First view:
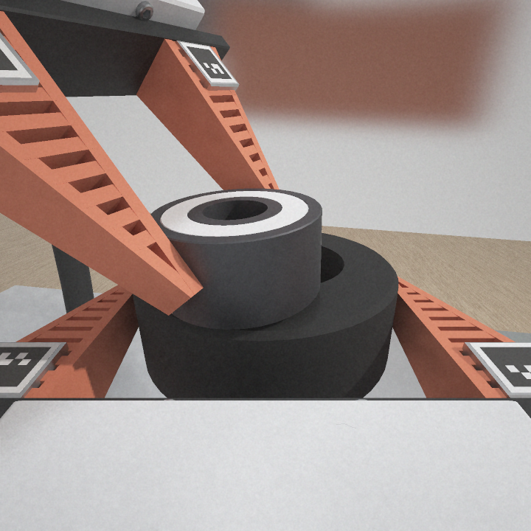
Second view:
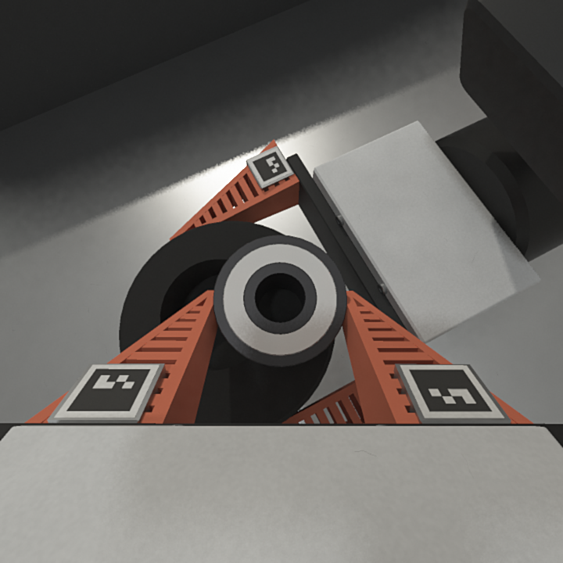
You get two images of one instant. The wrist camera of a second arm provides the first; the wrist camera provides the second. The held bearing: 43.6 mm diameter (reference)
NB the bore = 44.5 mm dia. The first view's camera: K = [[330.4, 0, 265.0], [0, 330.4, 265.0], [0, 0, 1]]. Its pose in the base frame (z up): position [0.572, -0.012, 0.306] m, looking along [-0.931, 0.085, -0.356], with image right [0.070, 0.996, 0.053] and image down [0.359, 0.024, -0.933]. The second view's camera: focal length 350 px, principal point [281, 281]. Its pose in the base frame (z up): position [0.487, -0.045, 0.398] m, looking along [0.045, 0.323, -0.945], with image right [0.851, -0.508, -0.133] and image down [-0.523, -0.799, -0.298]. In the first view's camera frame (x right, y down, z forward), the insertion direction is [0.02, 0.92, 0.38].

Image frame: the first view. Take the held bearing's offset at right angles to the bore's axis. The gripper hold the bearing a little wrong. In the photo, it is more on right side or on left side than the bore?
Left side
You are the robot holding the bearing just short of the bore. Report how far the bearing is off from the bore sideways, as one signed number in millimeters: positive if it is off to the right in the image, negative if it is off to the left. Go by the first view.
-11.8 mm
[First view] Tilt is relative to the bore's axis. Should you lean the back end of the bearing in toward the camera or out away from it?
away
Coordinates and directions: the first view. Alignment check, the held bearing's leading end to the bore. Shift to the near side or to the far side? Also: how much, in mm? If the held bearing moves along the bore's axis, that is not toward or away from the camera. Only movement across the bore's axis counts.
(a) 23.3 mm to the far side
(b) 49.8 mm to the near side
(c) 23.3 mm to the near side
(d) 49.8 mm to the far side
a
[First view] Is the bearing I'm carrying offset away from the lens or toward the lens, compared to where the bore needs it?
It's offset toward the lens.
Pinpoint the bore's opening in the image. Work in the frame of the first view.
[279, 260]
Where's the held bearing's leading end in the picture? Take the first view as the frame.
[242, 281]
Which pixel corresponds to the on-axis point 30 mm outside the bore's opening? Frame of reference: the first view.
[279, 171]
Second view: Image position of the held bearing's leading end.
[280, 308]
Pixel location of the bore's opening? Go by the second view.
[214, 312]
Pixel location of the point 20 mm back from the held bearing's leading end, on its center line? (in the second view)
[280, 297]
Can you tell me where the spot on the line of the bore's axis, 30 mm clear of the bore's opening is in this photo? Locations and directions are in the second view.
[189, 296]
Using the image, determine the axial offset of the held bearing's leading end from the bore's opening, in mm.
3.1 mm
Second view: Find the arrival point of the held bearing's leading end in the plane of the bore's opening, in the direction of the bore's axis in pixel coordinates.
[280, 310]
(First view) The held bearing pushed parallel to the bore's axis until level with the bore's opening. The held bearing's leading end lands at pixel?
[242, 291]
